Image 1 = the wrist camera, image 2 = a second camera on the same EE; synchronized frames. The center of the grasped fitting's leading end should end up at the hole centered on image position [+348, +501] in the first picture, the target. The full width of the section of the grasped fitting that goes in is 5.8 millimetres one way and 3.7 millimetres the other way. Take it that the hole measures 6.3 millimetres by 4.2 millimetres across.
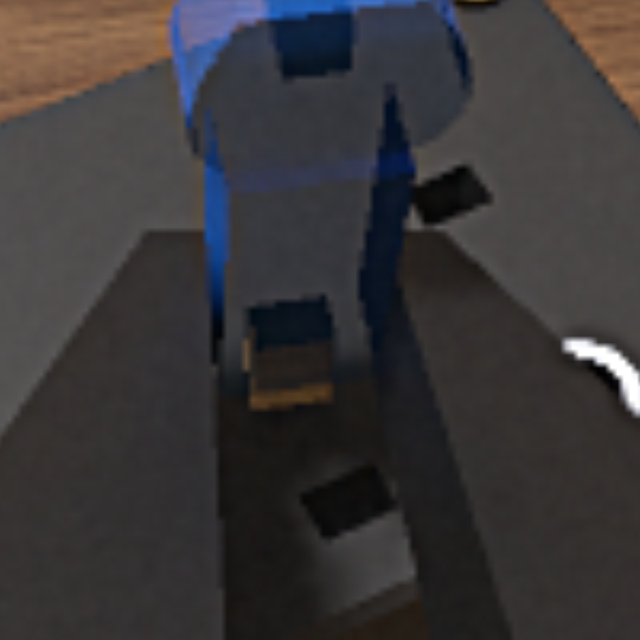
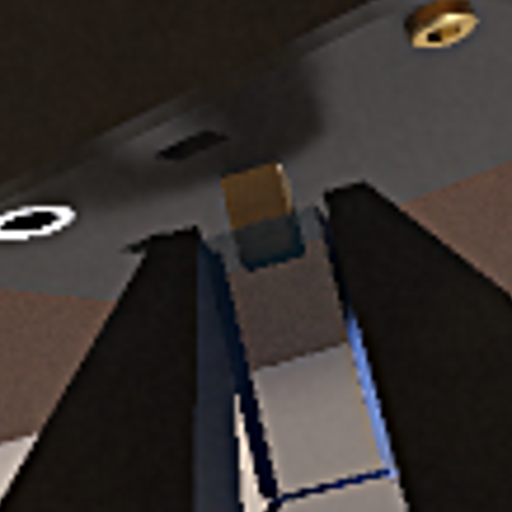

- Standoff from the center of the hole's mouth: 0.0013 m
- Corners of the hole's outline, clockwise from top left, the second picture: [151, 155], [205, 129], [231, 137], [178, 161]
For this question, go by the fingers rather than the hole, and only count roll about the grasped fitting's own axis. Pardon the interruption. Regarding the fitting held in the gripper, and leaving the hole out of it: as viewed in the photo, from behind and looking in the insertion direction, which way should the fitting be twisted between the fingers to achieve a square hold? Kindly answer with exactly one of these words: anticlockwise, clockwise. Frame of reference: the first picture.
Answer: clockwise
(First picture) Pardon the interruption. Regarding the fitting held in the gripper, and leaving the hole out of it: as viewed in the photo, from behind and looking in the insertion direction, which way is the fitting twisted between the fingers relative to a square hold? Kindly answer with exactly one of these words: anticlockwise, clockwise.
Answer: anticlockwise
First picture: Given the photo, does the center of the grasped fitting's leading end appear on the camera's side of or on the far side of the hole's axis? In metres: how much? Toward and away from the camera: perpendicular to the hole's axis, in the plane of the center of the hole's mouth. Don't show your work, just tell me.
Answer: Far side, 0.0083 m
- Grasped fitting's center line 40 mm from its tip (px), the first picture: [320, 40]
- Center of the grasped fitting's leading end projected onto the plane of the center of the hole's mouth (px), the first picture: [284, 392]
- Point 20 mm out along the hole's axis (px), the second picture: [240, 353]
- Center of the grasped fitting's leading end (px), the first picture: [285, 384]
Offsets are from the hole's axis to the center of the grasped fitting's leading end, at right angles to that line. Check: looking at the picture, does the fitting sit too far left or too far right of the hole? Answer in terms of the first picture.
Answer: Too far left
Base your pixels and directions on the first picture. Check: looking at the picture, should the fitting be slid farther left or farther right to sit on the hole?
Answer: Farther right
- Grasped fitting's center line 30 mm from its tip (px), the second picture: [327, 474]
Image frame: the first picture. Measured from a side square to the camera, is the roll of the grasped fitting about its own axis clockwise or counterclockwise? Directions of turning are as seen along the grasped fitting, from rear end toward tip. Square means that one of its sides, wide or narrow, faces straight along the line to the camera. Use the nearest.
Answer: Counterclockwise
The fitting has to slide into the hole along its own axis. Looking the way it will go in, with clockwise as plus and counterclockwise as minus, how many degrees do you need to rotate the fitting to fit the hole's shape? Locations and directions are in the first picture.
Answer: -18°
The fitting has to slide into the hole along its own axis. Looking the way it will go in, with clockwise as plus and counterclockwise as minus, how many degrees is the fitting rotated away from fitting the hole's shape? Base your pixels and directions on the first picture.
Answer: +18°
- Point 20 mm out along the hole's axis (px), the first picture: [373, 365]
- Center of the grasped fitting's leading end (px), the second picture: [252, 174]
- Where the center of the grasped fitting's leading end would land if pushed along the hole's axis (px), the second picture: [249, 163]
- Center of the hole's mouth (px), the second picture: [191, 146]
